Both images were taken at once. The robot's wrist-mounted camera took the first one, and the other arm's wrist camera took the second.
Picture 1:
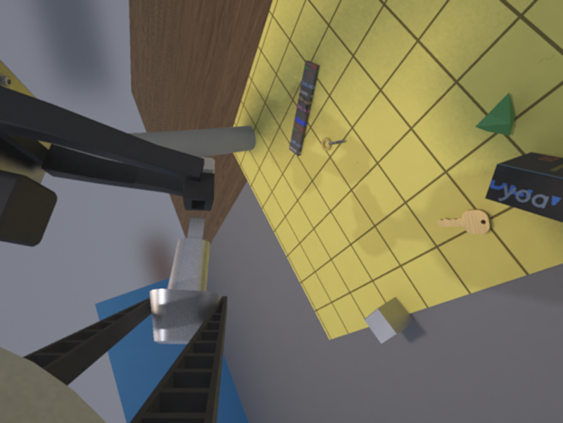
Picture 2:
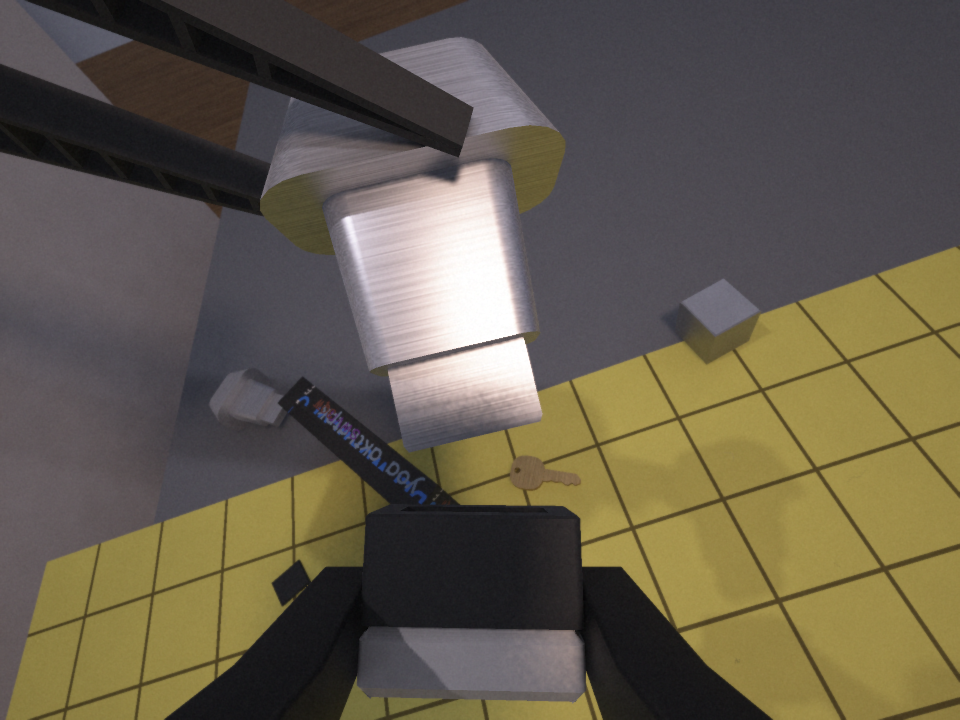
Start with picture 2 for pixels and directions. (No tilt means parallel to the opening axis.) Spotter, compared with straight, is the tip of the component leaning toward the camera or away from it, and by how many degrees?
Away from the camera, 5°
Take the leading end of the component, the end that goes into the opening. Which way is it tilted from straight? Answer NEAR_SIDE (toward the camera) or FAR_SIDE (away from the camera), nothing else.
FAR_SIDE
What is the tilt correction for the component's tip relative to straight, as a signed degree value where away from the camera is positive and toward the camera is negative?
-5°
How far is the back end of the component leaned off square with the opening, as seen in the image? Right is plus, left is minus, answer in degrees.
-14°
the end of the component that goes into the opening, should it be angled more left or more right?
left
